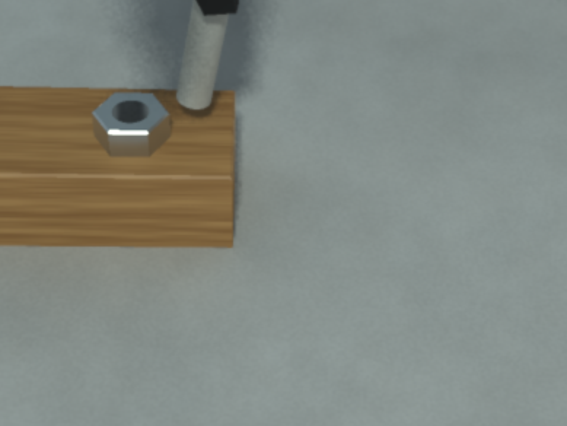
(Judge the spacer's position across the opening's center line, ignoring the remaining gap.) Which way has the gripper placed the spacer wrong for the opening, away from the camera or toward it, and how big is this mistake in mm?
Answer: Away from the camera, 3 mm.

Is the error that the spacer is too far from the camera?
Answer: Yes

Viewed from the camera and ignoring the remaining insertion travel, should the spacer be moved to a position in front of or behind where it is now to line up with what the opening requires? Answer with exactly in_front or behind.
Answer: in_front

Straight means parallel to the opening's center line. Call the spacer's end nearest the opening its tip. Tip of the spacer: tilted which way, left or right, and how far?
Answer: 10° to the left

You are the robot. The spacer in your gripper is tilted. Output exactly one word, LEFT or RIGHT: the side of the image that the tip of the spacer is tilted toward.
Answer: LEFT

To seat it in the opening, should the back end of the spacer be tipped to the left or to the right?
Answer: left

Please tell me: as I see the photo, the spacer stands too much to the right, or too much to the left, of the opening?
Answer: Too much to the right
